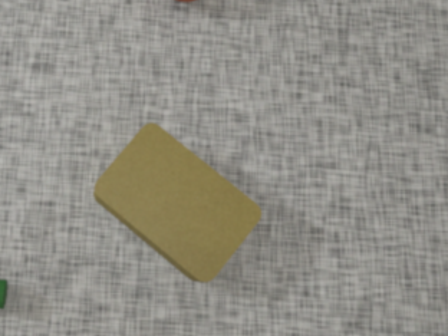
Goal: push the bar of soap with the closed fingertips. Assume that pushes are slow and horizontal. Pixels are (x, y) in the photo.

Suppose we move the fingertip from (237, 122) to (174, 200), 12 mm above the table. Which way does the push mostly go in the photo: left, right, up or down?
down

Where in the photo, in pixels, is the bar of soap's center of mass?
(174, 203)

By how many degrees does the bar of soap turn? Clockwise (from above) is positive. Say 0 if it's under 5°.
0
